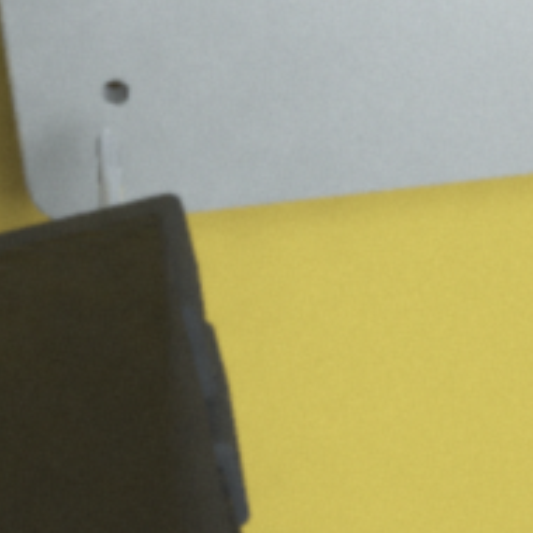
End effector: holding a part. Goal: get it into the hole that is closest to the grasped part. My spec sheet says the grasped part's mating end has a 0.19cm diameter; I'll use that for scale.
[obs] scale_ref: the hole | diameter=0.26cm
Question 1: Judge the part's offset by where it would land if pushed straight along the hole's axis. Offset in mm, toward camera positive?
-1 mm
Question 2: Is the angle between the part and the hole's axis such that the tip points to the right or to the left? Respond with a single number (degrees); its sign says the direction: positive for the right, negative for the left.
0
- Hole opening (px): (115, 93)
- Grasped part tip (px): (106, 128)
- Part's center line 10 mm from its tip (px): (109, 178)
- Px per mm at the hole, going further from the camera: 9.8
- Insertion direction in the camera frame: [0.00, -0.53, 0.85]
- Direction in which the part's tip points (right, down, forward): [0.00, -0.53, 0.85]
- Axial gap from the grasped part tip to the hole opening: 6 mm
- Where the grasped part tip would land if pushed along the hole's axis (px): (104, 100)
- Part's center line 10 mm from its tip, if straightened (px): (109, 177)
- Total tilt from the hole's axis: 0°
